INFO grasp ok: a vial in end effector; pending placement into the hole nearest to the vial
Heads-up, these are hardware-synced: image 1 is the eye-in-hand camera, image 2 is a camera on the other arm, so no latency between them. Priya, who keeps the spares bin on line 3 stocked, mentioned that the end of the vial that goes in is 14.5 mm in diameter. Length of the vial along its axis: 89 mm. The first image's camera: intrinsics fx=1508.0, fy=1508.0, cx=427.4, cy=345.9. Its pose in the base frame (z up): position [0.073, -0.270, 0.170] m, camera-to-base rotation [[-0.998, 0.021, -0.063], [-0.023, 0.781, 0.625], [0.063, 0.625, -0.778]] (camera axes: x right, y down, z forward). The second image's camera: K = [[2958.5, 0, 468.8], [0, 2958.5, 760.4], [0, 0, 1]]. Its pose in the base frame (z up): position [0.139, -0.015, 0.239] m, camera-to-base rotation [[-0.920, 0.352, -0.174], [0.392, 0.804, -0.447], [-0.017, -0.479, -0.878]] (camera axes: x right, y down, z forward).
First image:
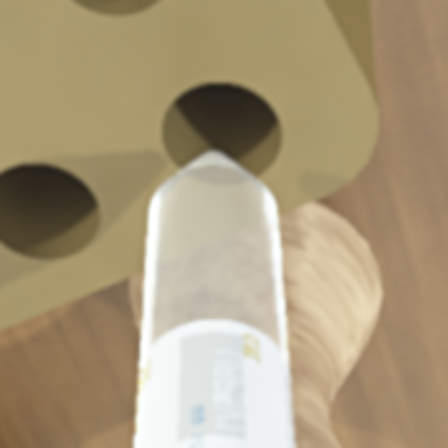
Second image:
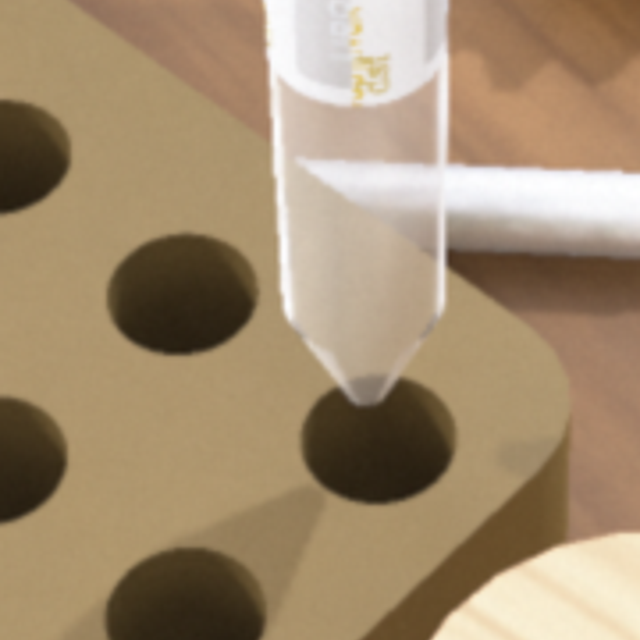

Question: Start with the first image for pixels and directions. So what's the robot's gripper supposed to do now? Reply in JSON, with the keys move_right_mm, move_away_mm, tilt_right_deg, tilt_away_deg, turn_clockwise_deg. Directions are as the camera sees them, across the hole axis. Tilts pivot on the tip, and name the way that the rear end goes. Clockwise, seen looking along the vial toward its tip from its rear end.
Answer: {"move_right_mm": 0.7, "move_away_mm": 0.3, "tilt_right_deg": -3, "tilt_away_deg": 4, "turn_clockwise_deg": 0}
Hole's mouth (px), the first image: (222, 135)
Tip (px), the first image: (213, 165)
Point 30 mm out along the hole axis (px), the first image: (210, 274)
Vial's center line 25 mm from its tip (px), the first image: (214, 276)
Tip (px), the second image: (366, 390)
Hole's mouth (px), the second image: (378, 439)
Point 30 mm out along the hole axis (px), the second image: (363, 242)
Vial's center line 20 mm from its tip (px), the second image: (362, 244)
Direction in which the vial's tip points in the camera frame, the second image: [-0.01, 0.54, 0.84]
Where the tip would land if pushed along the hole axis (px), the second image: (370, 438)
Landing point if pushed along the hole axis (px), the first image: (216, 132)
